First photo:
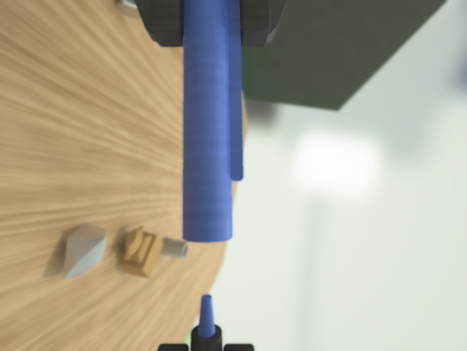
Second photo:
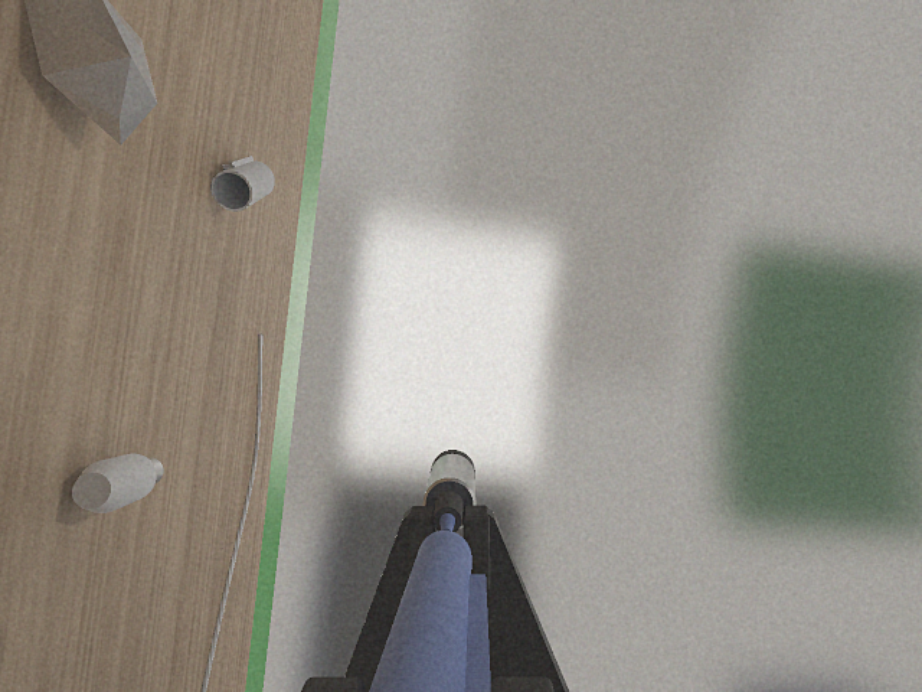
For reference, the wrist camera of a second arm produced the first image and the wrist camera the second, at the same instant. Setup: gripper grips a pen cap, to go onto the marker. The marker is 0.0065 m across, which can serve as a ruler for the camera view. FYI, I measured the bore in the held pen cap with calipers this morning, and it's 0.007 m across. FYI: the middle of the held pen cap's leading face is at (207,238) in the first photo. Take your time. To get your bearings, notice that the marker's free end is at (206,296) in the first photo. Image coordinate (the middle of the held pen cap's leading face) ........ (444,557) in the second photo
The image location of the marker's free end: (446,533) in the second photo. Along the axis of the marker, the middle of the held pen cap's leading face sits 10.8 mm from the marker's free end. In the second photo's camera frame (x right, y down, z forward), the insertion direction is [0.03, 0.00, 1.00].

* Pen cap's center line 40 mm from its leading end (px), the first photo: (206,40)
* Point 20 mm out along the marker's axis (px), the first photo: (206,189)
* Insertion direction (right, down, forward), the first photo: [0.00, 1.00, -0.02]
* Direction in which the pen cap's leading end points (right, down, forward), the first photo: [0.02, 0.99, -0.12]
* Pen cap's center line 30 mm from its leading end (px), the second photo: (427,648)
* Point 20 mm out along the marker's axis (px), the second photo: (440,583)
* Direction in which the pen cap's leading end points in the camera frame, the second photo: [0.05, 0.10, 0.99]
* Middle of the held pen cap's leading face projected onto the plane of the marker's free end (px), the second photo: (447,533)
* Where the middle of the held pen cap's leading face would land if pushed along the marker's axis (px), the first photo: (207,296)
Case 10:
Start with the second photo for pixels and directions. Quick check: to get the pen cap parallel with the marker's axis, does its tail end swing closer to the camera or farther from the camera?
Farther
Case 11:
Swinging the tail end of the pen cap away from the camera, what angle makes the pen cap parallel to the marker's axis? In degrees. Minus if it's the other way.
5
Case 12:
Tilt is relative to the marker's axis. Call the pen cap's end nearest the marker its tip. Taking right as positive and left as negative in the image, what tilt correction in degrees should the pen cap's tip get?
-2°
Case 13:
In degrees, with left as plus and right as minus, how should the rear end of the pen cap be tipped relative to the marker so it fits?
-2°
